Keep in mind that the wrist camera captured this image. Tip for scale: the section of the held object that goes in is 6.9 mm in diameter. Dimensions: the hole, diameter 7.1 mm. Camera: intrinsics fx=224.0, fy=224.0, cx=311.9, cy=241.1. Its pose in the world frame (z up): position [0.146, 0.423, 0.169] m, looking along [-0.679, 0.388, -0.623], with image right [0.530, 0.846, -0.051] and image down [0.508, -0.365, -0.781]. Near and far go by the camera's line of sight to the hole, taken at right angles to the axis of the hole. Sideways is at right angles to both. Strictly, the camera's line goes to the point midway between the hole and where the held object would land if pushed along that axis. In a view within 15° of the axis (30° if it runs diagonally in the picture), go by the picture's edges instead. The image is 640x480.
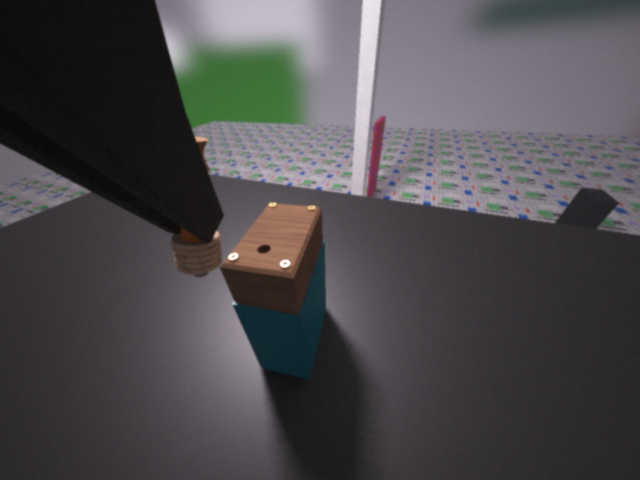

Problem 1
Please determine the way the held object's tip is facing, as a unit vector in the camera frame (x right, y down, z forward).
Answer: [-0.13, 0.87, 0.48]
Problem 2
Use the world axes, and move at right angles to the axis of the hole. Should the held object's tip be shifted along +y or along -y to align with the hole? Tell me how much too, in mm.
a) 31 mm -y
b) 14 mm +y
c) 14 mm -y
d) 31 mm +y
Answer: d
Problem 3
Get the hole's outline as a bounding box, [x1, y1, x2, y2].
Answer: [257, 244, 270, 253]
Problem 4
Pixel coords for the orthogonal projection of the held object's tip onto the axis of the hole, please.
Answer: [262, 243]
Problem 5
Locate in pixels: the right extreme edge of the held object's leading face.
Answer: [209, 271]
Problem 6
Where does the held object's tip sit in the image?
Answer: [201, 272]
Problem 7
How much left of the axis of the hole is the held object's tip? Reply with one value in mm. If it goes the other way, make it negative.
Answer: 31
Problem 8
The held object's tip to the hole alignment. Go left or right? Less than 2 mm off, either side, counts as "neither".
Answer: Right
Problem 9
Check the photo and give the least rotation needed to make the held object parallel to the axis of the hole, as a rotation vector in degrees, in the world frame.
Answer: [14, 3, 0]
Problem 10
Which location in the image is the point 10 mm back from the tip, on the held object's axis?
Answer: [198, 254]
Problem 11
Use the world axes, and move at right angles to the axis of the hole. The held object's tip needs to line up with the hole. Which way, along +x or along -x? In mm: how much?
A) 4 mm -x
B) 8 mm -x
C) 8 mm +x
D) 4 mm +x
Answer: A
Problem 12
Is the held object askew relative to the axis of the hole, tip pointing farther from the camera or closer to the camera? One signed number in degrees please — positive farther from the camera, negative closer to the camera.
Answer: -4
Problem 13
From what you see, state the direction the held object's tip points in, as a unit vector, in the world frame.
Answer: [0.05, -0.24, -0.97]
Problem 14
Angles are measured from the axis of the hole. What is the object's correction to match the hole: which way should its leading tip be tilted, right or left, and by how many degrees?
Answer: Right, 14 degrees
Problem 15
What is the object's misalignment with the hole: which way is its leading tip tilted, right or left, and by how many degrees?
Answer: Left, 14 degrees
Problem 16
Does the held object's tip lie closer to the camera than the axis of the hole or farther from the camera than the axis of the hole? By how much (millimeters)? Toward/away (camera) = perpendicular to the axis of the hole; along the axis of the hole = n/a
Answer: 6 mm closer
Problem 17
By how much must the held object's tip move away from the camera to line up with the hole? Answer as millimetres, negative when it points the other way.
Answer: 6
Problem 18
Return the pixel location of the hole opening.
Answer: [263, 248]
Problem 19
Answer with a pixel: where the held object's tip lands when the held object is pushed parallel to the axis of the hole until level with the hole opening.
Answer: [204, 278]
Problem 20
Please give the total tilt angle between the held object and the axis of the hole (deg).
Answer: 14
